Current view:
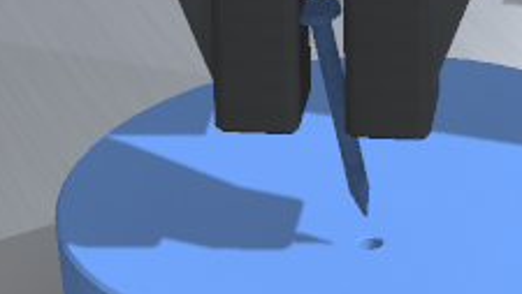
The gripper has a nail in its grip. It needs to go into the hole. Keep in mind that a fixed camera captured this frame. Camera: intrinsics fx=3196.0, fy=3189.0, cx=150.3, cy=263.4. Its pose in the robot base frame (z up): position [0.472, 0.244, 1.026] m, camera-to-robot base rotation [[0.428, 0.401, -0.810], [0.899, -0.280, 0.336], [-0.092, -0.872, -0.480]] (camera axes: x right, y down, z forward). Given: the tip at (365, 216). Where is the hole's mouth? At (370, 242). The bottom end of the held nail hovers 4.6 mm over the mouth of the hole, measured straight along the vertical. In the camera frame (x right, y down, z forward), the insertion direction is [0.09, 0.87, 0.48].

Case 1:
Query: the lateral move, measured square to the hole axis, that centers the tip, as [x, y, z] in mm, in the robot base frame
[-1.5, 1.1, 0.0]

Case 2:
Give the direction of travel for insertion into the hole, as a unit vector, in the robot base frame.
[0.00, 0.00, -1.00]

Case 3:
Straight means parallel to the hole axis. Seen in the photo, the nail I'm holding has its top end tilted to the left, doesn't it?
Yes

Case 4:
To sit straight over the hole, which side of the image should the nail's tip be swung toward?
Left

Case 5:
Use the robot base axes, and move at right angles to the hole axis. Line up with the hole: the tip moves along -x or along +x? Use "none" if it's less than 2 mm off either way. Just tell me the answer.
none

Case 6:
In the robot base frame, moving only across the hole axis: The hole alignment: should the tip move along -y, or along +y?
+y

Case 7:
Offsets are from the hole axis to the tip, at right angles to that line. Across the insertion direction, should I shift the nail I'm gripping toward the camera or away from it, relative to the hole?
I should shift it away from the camera.

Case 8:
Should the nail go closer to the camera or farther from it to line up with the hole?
Farther

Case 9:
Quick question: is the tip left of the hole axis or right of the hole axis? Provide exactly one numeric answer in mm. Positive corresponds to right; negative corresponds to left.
-0.3

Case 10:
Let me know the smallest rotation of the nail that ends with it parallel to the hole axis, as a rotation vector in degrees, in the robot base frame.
[-7, 4, 0]

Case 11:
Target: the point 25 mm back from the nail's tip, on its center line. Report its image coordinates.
(321, 27)

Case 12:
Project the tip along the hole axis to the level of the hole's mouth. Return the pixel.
(368, 250)

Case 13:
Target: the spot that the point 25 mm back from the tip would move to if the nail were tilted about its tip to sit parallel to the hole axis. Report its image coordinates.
(352, 22)

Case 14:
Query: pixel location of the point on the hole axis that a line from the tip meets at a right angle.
(367, 208)

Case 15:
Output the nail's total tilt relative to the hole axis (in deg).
8.0°
